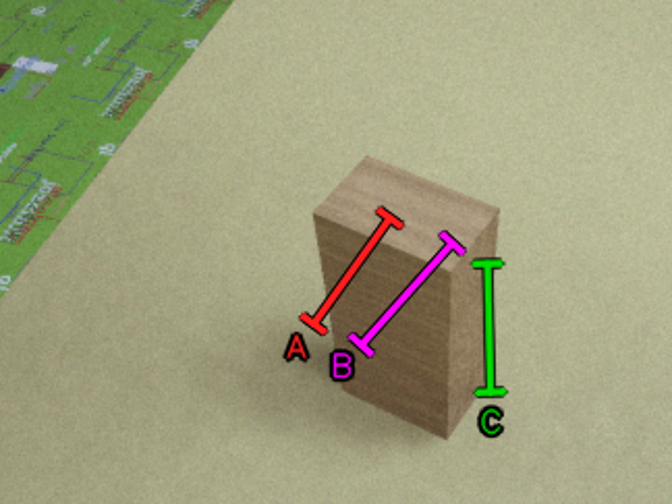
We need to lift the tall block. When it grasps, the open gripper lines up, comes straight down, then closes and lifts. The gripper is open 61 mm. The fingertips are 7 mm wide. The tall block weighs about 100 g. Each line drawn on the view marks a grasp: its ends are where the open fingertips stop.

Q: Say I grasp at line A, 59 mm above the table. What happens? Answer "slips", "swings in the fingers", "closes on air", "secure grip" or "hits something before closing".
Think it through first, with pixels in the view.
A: Open fingertips: (313, 324) and (389, 218)
Way in: clear.
The fingers overlap it by 38 mm from their tips.
Width at the pads: 33 mm
Once gripped, the pads press on it head-on.
Weight: about 100 g
Center of mass: (410, 311), 25 mm horizontally from the middle of where it's gripped
The pads can hold that.
Answer: secure grip
